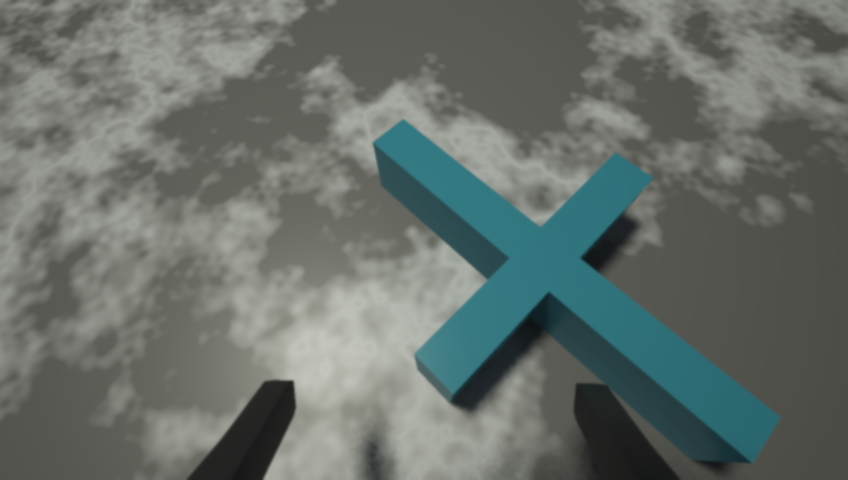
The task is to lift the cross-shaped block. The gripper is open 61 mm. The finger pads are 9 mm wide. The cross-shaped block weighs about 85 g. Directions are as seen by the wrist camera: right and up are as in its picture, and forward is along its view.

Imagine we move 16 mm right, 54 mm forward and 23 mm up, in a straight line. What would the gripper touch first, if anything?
The cross-shaped block

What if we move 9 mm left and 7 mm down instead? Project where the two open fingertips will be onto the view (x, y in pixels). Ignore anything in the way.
(255, 427) and (535, 430)

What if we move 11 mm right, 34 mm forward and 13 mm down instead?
(364, 397) and (569, 400)

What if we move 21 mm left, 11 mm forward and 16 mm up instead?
(224, 315) and (473, 316)

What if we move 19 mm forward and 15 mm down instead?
(316, 424) and (548, 427)
